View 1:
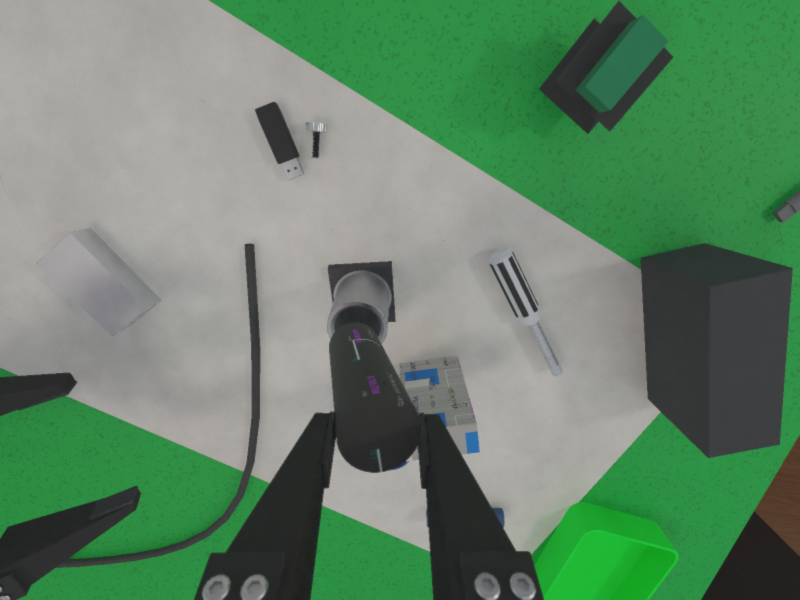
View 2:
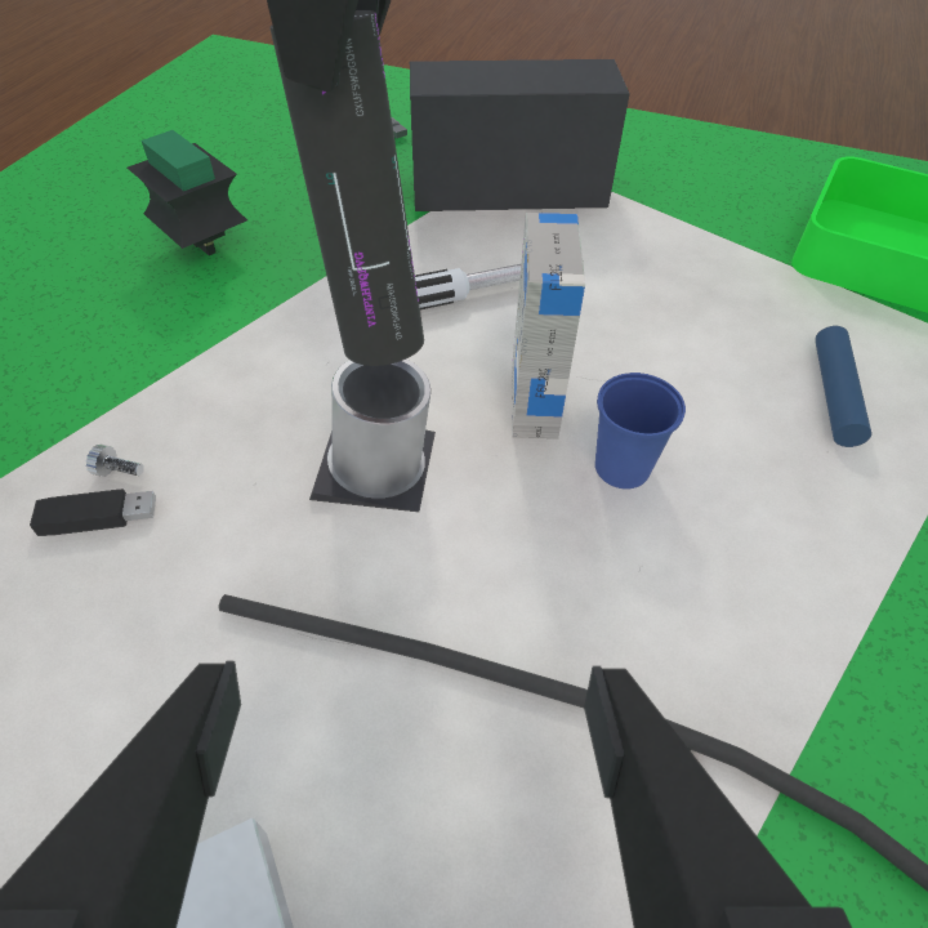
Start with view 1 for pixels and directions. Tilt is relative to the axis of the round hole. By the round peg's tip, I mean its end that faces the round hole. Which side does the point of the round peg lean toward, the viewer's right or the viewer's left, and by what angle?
The viewer's left, 8°
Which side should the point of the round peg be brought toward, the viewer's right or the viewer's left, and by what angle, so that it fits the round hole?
The viewer's right, 8°
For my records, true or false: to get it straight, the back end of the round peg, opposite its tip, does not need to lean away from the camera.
False
